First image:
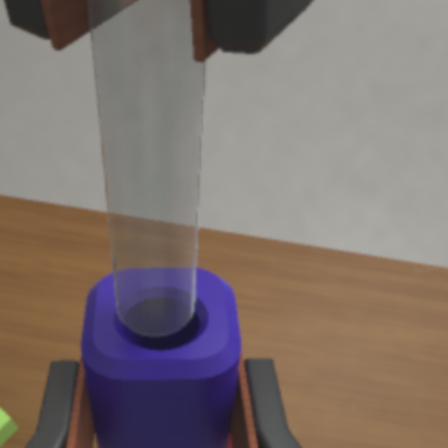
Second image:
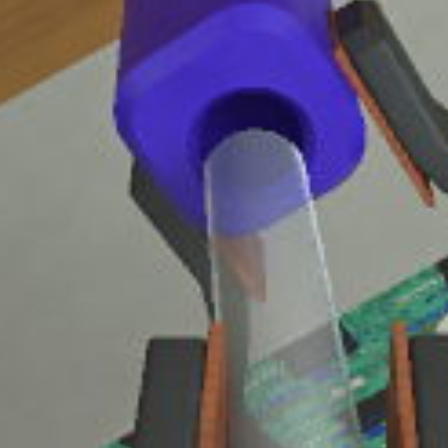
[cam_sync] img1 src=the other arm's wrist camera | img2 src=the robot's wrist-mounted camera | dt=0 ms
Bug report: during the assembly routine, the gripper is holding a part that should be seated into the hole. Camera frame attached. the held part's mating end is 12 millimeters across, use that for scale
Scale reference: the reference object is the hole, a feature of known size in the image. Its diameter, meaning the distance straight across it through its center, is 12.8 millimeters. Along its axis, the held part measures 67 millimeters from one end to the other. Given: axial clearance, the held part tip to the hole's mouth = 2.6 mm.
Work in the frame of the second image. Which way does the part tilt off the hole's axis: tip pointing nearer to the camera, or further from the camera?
nearer

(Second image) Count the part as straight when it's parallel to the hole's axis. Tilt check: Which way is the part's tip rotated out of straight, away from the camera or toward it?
The tip is rotated 2° toward the camera.

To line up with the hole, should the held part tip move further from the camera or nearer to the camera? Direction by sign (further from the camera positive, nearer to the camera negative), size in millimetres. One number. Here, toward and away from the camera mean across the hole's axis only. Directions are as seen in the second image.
-1.8

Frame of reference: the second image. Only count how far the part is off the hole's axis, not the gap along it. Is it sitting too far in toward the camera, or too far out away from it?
Too far out away from it
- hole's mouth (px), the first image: [160, 316]
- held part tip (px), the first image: [155, 311]
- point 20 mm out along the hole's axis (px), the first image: [158, 205]
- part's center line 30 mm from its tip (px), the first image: [151, 119]
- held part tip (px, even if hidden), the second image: [254, 171]
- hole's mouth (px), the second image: [251, 147]
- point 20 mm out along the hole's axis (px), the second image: [260, 238]
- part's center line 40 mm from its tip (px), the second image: [287, 396]
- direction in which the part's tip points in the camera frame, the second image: [-0.11, -0.67, 0.74]
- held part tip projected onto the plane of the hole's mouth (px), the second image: [253, 160]
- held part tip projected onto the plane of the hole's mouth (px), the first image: [155, 323]

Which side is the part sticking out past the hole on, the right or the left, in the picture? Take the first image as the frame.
left

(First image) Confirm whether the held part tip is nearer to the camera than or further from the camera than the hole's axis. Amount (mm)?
nearer, 1.6 mm
